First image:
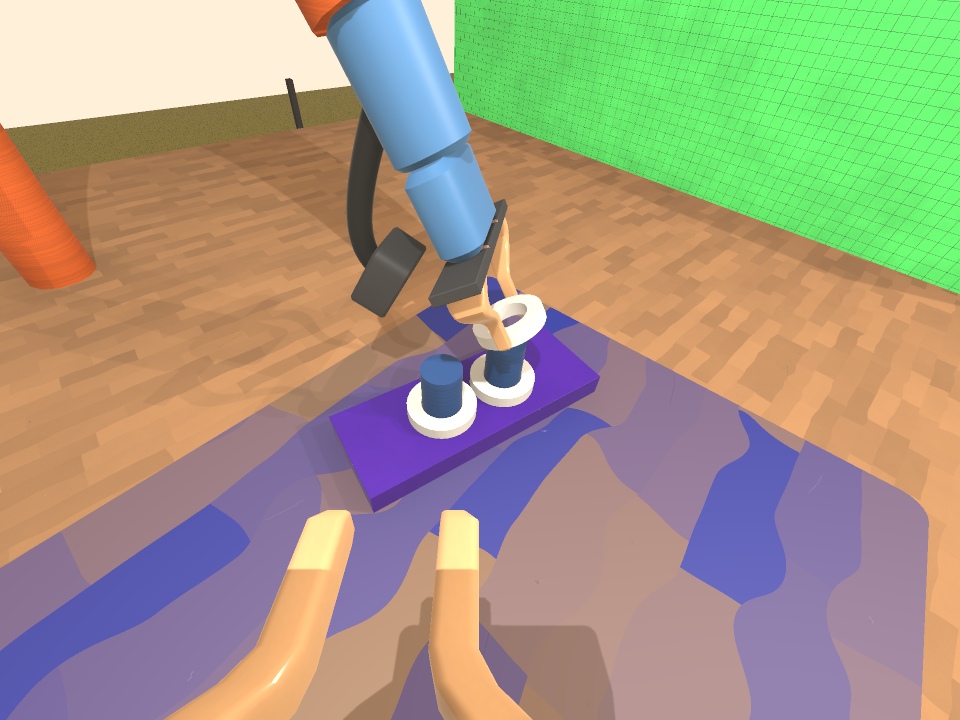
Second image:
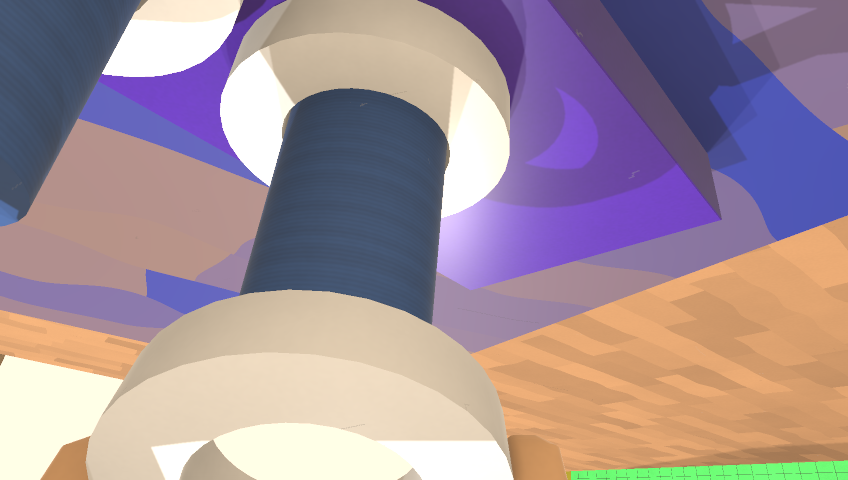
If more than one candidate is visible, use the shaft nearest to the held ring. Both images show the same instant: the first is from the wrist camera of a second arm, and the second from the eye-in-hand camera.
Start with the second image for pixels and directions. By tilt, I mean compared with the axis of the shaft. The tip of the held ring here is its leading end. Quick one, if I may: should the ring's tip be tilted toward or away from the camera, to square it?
Toward

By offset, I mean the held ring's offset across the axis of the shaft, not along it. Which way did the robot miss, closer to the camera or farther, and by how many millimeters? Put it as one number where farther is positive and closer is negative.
+1.5 mm
